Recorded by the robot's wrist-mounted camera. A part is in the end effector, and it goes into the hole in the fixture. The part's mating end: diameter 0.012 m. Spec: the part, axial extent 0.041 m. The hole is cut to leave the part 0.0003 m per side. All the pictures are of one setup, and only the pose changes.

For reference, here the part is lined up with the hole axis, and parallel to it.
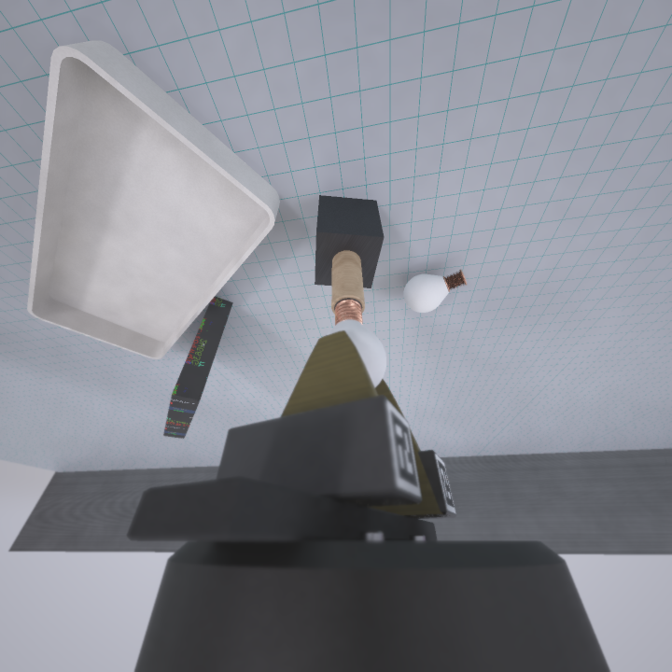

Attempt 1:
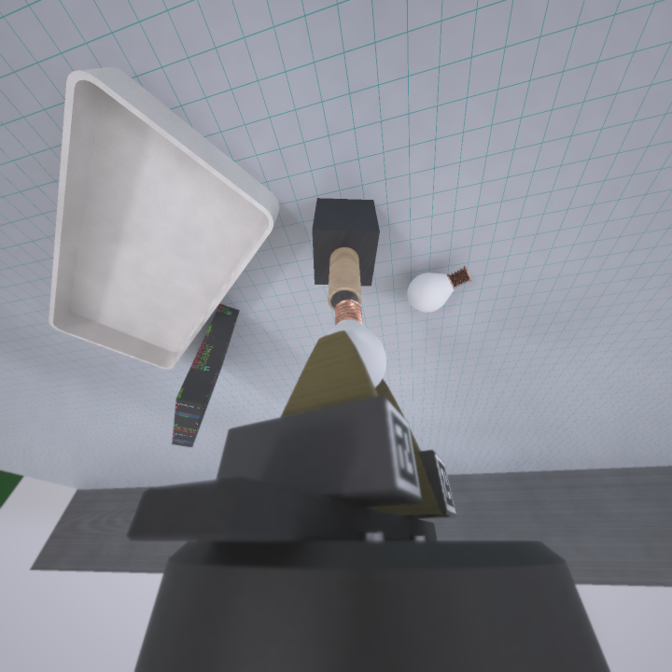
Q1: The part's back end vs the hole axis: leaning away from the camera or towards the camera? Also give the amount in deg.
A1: Away, 4°
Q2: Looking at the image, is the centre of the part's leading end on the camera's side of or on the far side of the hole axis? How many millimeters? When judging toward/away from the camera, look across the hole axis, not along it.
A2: Far side, 3 mm
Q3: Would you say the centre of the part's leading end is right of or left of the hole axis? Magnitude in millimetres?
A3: Right, 2 mm
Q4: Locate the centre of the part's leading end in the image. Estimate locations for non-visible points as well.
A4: (348, 308)
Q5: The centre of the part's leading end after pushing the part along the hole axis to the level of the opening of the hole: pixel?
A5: (348, 306)

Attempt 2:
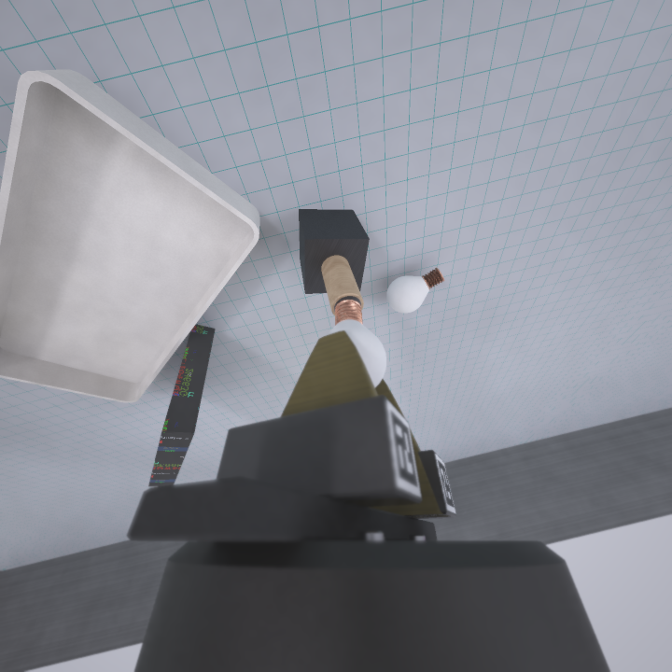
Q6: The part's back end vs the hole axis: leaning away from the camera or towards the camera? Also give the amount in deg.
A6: Away, 3°
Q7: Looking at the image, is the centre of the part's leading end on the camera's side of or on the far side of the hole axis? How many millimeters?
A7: 0 mm
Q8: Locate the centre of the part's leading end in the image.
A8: (348, 308)
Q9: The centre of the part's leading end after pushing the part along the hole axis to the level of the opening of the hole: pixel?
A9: (347, 306)
